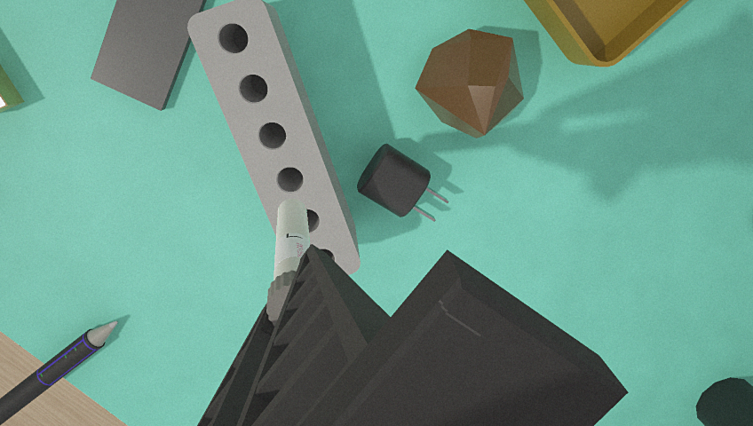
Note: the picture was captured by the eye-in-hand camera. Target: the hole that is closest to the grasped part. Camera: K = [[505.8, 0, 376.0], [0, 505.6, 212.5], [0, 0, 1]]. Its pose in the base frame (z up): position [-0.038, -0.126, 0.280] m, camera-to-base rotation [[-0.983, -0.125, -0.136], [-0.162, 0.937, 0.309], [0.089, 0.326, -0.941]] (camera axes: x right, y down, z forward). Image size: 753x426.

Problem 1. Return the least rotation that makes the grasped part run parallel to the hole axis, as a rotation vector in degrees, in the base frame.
[0, 4, 0]

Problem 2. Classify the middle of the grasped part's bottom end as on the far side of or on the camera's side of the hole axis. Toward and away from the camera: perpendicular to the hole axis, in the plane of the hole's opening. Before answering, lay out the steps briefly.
Tip at [292, 211], hole at [290, 179]
Gap along the axis ≈ 38.6 mm
Pushed straight in, it lands at [297, 184]
Its miss has a component of 3.0 px away from the camera
Scale that way ≈ 2.06 px/mm
Offset = 3.0 / 2.06 = 1.5 mm
Final answer: Far side

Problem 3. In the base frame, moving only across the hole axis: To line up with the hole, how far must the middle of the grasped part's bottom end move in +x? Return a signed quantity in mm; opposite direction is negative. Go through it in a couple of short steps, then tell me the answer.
Move right ≈ -3.9 mm, along [-0.99, 0.11, 0.00]
Move away from the camera ≈ -1.4 mm, along [0.11, 0.99, 0.00]
x: -3.9 × -0.99 + -1.4 × 0.11 = 3.7 mm
Final answer: 3.7

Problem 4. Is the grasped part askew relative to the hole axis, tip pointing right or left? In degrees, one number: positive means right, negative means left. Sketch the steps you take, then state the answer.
Tip at [292, 211]
50 mm back along its center line: [293, 265]
If it were straight, that would be at [280, 265]
The difference has a component of 12.5 px right
At about 3.34 px/mm, that's 12.5 / 3.34 = 3.7 mm
Its tail end leans asin(3.7 / 50) = 4° that way, so its tip points left
Final answer: -4

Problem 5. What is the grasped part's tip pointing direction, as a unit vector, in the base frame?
[0.08, 0.00, -1.00]

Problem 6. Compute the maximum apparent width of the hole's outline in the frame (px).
26

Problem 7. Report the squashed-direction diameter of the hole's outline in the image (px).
25

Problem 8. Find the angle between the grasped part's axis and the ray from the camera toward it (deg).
19

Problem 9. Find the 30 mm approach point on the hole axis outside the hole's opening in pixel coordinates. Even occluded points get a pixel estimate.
[285, 199]

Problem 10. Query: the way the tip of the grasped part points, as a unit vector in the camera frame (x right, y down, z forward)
[-0.16, -0.33, 0.93]

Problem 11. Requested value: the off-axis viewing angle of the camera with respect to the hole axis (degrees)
16

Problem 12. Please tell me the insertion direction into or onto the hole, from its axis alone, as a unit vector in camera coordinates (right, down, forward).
[-0.09, -0.33, 0.94]
